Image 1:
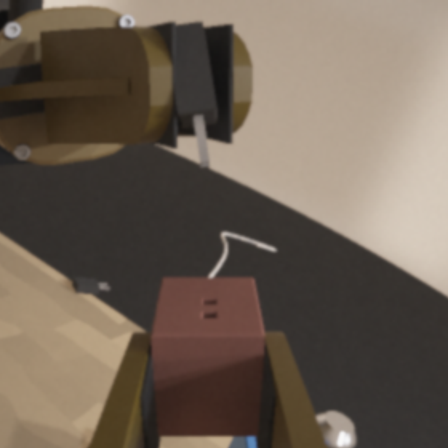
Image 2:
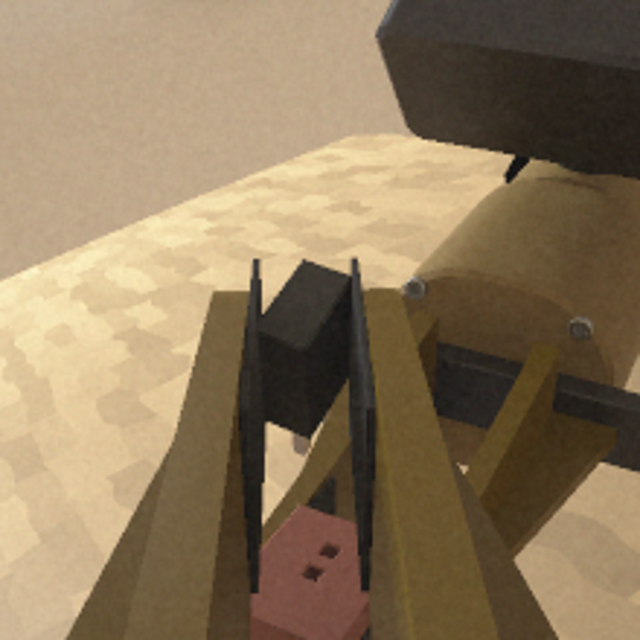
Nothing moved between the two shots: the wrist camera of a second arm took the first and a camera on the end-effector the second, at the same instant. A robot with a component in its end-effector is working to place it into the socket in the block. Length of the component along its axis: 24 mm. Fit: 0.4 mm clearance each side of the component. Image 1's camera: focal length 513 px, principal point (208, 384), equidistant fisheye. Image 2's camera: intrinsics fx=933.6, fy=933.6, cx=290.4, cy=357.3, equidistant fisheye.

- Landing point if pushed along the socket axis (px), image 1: (205, 298)
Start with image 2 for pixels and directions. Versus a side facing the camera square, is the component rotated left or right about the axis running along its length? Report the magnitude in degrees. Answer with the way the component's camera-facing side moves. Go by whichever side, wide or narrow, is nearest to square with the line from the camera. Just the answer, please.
31 deg left
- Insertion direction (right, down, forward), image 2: [0.02, 0.85, 0.52]
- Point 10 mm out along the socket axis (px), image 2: (321, 507)
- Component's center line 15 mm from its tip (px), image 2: (307, 355)
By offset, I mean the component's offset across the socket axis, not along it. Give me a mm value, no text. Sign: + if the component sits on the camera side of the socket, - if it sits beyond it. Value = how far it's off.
3.6
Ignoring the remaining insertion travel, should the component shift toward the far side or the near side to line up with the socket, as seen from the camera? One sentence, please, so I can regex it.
It should shift toward the far side.
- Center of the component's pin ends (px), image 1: (205, 164)
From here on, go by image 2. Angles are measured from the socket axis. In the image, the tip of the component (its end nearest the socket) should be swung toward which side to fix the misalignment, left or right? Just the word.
left
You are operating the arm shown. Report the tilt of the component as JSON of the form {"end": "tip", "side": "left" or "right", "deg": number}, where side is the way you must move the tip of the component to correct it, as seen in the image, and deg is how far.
{"end": "tip", "side": "left", "deg": 2}
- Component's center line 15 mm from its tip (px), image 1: (192, 80)
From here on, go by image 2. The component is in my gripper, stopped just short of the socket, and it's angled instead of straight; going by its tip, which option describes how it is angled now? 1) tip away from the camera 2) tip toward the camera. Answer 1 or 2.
1
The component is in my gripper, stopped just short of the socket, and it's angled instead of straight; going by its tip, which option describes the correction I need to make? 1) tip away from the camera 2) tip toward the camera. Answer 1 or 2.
2
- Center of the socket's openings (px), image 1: (209, 307)
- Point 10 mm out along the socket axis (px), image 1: (209, 254)
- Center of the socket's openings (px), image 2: (321, 561)
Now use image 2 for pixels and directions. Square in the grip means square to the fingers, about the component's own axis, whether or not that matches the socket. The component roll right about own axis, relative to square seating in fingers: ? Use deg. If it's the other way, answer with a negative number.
-28
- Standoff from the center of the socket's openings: 24.8 mm
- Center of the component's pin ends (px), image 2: (312, 433)
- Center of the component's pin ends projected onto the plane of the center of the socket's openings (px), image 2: (313, 579)
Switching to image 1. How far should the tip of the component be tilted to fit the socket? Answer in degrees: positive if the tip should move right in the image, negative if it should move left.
-8°
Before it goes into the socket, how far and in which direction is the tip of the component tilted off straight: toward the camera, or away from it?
18° toward the camera
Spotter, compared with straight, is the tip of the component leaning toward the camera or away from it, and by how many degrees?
Toward the camera, 18°
